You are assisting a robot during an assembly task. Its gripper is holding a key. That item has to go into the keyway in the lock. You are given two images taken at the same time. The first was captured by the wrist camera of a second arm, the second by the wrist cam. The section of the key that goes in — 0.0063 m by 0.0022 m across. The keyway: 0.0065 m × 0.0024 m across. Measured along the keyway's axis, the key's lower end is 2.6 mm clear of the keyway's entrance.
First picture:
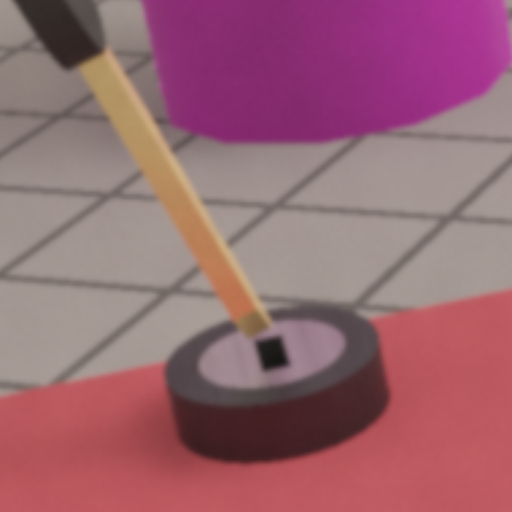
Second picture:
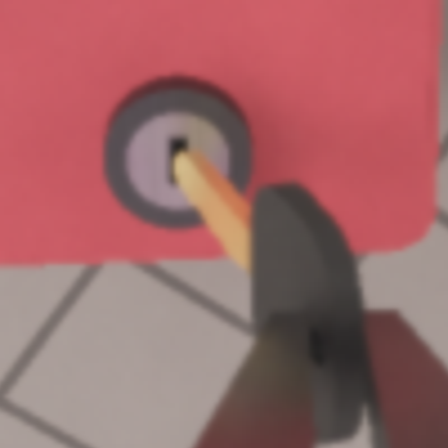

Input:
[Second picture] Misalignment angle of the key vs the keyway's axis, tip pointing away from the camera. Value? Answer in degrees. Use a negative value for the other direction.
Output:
-1
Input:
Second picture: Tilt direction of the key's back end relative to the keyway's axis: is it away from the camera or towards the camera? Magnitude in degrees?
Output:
1° away
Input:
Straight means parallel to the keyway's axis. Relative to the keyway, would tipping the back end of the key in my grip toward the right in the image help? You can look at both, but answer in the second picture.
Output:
No
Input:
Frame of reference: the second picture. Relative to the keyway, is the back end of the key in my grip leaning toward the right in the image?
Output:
Yes
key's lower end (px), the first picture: (258,329)
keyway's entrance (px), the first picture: (272,353)
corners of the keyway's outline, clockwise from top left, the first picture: (253,340), (281,335), (291,366), (262,373)
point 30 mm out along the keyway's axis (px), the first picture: (200,15)
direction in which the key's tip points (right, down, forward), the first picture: [0.37, 0.78, 0.50]
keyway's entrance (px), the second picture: (178,161)
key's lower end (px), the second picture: (183,166)
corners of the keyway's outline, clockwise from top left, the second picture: (166,136), (187,135), (189,186), (169,186)
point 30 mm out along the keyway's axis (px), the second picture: (178,265)
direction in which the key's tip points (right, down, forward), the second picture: [-0.39, -0.40, 0.83]
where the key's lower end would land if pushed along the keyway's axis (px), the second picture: (183,158)
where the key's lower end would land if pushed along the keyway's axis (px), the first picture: (264,357)
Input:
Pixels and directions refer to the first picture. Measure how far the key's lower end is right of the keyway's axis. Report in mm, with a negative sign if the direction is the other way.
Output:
-0.7
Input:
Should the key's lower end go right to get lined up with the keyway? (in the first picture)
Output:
yes
